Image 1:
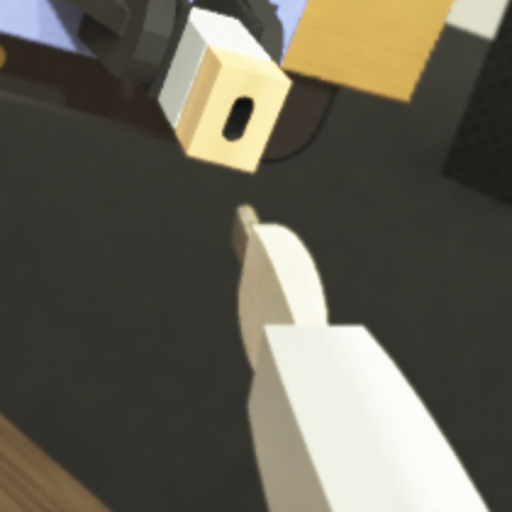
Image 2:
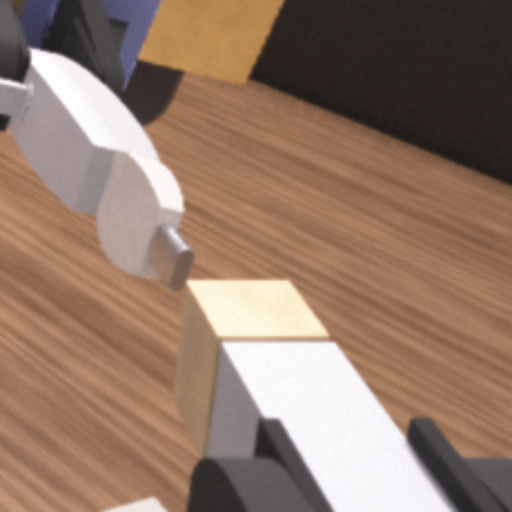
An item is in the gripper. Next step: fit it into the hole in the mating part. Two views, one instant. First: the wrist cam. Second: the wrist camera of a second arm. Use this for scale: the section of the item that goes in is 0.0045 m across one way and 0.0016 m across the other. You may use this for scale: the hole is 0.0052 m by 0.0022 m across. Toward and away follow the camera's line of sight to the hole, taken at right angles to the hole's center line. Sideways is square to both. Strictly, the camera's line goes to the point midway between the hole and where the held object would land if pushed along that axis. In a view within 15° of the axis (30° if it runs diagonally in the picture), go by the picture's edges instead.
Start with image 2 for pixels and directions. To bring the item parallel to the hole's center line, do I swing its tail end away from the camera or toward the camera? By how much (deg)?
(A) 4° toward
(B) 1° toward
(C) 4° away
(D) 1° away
A

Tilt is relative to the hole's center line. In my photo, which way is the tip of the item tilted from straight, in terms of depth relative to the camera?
Toward the camera

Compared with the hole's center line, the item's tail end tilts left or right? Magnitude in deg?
left, 4°

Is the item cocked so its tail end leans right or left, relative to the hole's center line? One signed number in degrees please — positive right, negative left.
-4

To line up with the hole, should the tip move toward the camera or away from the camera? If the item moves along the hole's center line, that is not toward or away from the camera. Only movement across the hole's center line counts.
toward

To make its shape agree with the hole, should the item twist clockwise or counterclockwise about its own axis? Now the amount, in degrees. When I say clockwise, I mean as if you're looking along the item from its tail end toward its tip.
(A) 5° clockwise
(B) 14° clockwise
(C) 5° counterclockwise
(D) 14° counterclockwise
B
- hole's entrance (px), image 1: [238, 119]
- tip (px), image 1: [241, 225]
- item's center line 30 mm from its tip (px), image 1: [339, 448]
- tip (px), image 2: [181, 270]
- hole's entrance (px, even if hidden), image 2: [229, 341]
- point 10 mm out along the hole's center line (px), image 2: [187, 269]
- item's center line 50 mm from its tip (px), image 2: [54, 105]
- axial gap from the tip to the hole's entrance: 17.5 mm
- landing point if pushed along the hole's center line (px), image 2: [252, 393]
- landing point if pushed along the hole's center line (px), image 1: [201, 153]
